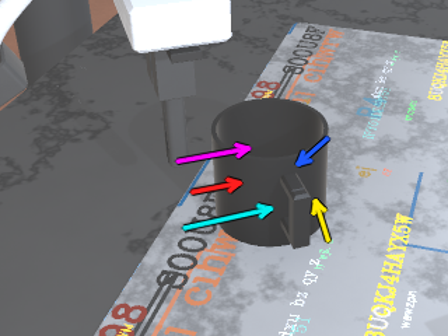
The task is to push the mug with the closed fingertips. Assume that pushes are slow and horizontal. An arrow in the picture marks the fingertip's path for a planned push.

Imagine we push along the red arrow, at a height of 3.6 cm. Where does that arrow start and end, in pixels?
From [192, 192] to [239, 182]

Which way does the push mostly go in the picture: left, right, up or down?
right

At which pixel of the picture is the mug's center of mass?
[272, 182]

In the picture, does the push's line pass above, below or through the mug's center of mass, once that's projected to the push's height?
Through it

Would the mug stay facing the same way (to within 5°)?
Yes.
